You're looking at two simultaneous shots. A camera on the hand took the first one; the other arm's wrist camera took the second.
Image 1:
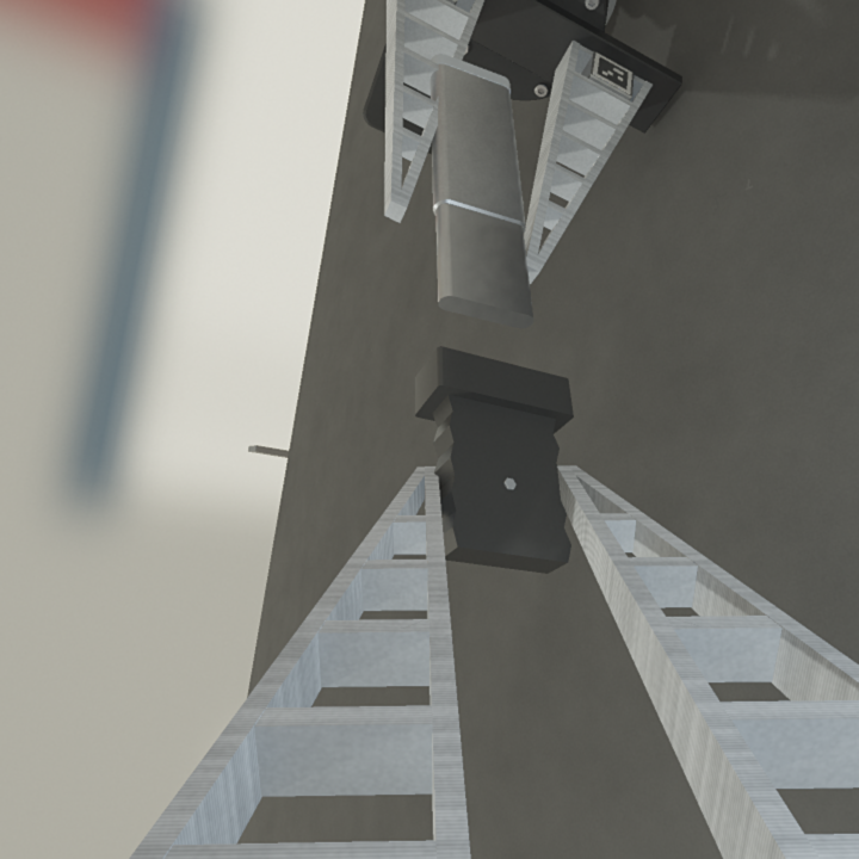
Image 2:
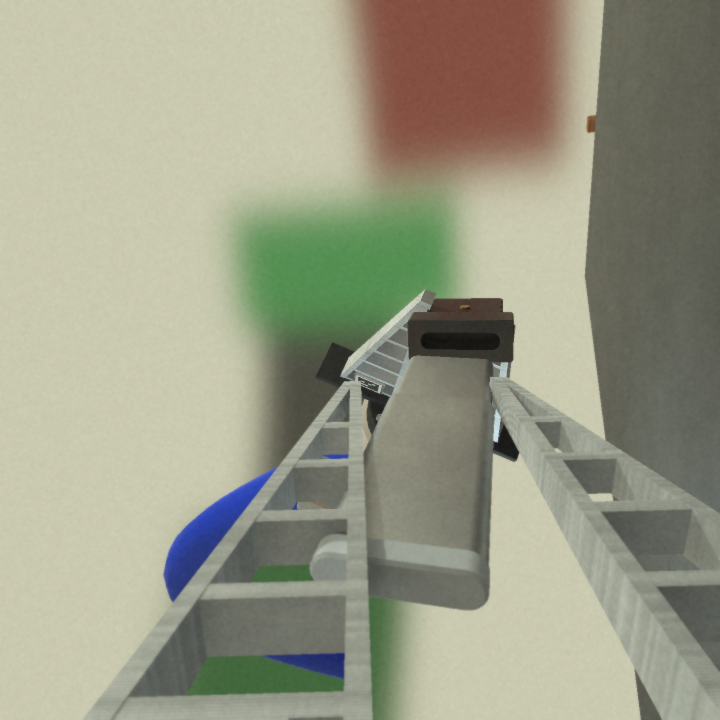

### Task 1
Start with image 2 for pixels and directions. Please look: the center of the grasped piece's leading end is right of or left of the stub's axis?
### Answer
right
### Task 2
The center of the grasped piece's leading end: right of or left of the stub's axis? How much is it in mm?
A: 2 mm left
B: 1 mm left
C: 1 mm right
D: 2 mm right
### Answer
C
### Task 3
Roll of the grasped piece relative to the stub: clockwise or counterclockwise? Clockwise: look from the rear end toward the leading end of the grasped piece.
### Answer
clockwise
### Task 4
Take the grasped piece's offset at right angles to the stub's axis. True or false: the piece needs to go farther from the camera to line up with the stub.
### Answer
True
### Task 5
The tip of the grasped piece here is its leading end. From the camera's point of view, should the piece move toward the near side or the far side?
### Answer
Toward the far side.
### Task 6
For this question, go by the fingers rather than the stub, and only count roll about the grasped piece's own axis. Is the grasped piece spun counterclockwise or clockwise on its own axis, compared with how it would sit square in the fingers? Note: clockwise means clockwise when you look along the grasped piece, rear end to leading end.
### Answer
clockwise
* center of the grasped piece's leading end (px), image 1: [492, 378]
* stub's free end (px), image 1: [486, 312]
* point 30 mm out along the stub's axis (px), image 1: [494, 417]
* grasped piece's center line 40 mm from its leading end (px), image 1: [503, 538]
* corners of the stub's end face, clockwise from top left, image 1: [444, 293], [536, 317], [526, 330], [435, 308]
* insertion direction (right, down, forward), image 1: [-0.01, -0.87, 0.50]
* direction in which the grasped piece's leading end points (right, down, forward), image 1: [-0.01, -0.87, 0.50]
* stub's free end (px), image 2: [450, 365]
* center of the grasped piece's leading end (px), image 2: [459, 341]
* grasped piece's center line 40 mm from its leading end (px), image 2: [466, 310]
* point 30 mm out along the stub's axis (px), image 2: [457, 336]
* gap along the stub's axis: 17 mm
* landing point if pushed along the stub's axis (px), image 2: [455, 358]
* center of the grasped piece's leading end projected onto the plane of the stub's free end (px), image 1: [487, 319]
